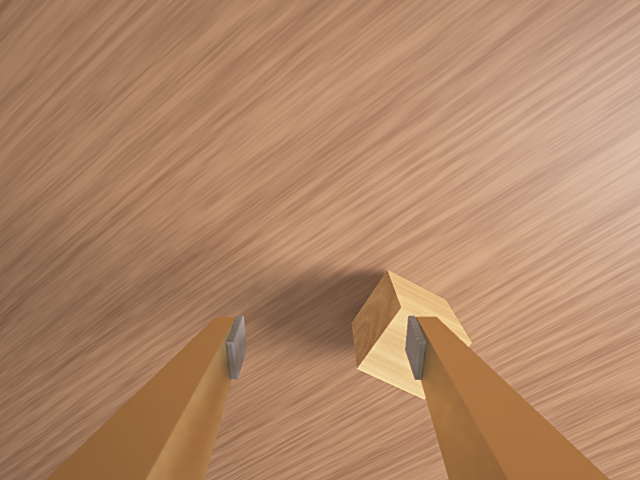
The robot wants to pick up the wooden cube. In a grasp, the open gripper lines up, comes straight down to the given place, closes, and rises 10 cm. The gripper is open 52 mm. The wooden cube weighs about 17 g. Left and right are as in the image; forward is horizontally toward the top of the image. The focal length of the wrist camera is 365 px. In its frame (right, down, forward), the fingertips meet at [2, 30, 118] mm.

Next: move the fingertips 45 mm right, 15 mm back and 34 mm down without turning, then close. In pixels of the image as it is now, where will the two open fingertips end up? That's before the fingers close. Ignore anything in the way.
[369, 315] and [493, 315]

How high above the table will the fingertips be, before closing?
7 mm

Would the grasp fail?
Yes.

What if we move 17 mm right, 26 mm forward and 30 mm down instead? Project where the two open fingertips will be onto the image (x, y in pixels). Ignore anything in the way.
[302, 227] and [441, 226]

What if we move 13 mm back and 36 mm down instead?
[264, 307] and [386, 307]
